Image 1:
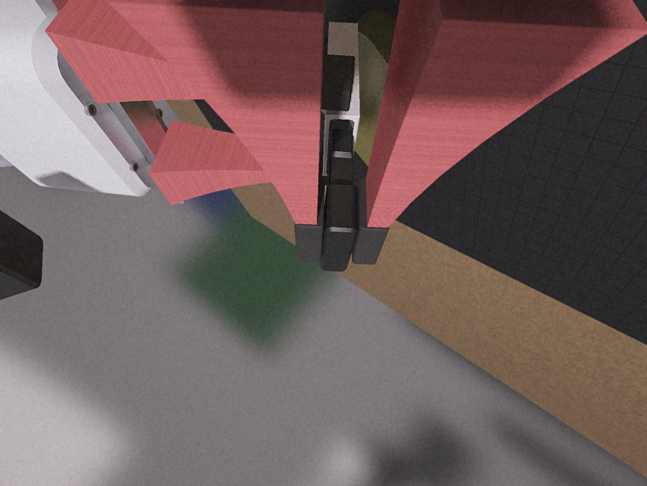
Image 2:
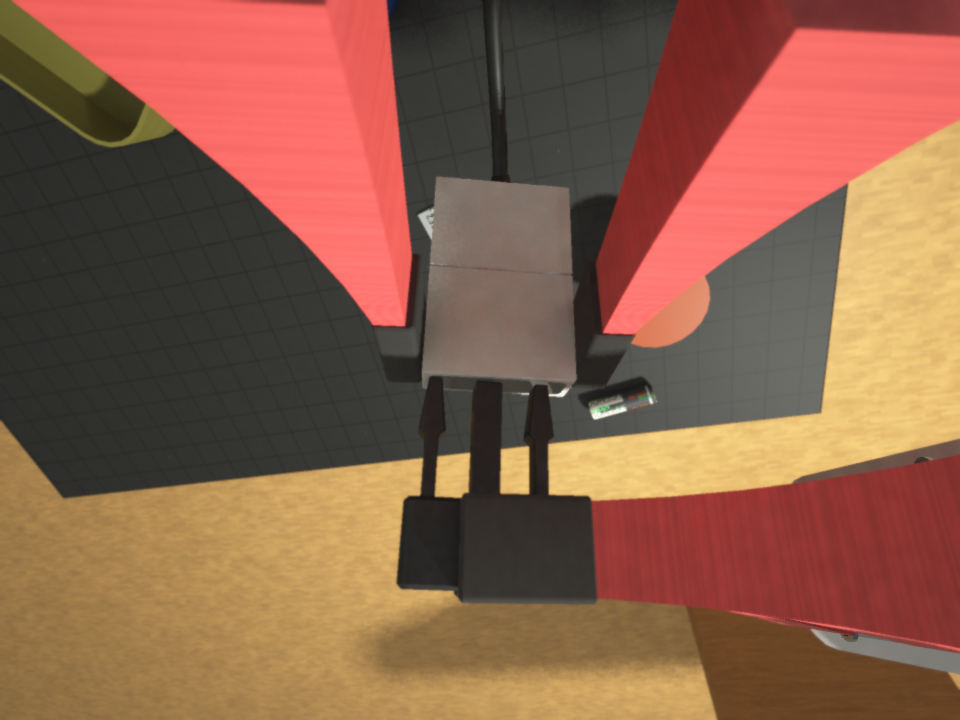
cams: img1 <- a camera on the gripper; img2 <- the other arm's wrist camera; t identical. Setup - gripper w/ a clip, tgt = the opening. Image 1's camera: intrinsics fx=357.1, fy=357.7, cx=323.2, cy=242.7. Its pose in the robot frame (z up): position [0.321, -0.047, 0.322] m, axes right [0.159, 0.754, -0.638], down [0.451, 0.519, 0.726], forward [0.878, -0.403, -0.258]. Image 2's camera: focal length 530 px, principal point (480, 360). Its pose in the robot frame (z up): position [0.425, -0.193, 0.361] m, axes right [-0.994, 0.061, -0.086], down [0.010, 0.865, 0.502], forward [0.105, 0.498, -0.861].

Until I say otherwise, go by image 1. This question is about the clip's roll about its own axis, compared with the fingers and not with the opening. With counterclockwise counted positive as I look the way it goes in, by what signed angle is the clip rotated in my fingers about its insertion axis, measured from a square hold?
-2°
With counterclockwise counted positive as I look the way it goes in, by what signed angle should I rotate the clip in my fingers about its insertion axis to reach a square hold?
2°
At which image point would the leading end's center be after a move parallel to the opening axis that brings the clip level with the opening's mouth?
(338, 153)
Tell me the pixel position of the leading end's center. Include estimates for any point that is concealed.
(338, 154)
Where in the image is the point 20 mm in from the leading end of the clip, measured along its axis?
(338, 193)
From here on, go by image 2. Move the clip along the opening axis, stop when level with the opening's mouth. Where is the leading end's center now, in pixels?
(487, 384)
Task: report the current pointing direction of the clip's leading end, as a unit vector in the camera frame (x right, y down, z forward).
[0.03, -0.93, 0.37]
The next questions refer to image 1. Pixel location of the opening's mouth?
(339, 149)
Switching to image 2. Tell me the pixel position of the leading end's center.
(487, 385)
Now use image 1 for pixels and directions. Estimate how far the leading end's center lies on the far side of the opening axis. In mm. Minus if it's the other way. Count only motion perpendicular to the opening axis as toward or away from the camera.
2.4
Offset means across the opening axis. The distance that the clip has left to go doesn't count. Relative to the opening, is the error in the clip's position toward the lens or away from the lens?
Away from the lens
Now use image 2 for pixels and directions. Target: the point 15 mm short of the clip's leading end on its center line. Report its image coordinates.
(485, 446)
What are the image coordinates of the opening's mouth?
(496, 385)
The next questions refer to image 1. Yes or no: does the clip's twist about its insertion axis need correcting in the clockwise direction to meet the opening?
No
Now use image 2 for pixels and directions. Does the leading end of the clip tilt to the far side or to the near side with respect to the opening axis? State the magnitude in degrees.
0°
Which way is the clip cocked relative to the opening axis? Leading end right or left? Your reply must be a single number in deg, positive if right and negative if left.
0
